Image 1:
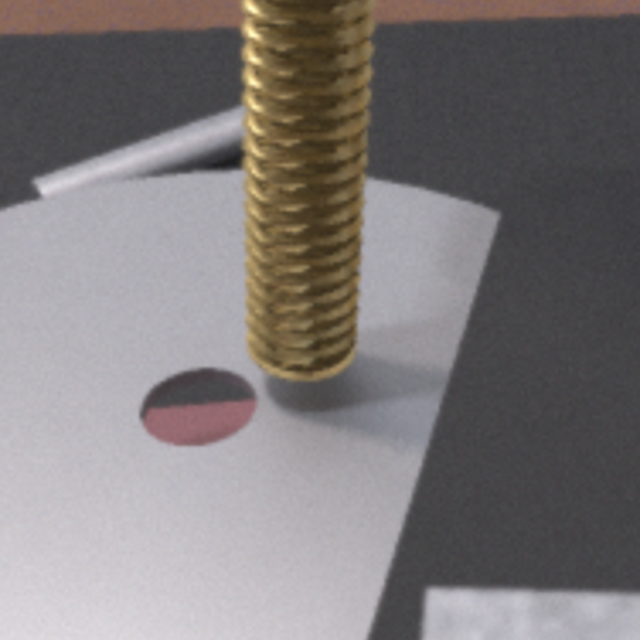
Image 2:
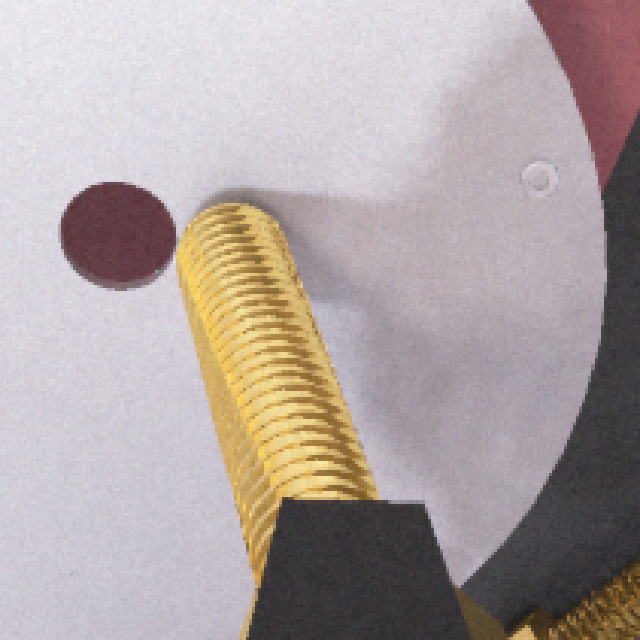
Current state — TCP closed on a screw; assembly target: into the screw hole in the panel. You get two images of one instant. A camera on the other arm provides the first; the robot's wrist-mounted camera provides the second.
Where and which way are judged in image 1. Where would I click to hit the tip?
(301, 350)
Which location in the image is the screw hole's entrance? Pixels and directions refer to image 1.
(198, 406)
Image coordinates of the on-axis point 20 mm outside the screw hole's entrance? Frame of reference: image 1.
(172, 294)
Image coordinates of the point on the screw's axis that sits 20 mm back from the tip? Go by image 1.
(304, 228)
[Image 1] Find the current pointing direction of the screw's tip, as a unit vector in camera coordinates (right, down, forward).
[-0.12, 0.75, 0.65]
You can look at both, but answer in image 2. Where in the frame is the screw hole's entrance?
(118, 237)
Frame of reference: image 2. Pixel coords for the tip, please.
(230, 254)
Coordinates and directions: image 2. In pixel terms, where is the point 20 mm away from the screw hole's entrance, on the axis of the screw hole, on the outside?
(108, 309)
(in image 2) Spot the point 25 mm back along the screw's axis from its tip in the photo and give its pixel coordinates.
(257, 342)
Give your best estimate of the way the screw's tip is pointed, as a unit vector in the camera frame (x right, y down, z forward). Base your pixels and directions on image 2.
[-0.16, -0.65, 0.74]
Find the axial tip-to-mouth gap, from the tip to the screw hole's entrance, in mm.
5.0 mm
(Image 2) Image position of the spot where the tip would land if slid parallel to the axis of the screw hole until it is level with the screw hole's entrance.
(231, 238)
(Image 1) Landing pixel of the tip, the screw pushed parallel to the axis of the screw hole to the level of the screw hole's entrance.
(305, 376)
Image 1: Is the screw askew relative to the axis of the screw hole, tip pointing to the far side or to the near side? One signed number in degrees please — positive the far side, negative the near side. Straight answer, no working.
-3
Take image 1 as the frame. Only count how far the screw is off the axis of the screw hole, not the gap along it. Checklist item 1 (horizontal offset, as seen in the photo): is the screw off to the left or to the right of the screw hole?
Right
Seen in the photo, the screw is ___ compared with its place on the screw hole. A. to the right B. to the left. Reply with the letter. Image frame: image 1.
A
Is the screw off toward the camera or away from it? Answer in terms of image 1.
away
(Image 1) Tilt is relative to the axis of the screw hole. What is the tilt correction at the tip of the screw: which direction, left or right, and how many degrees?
Right, 8°
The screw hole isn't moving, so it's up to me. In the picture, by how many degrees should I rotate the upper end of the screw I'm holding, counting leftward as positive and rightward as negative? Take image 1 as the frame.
8°
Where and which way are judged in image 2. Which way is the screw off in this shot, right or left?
It's off to the right.
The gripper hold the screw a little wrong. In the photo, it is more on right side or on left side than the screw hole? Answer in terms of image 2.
Right side
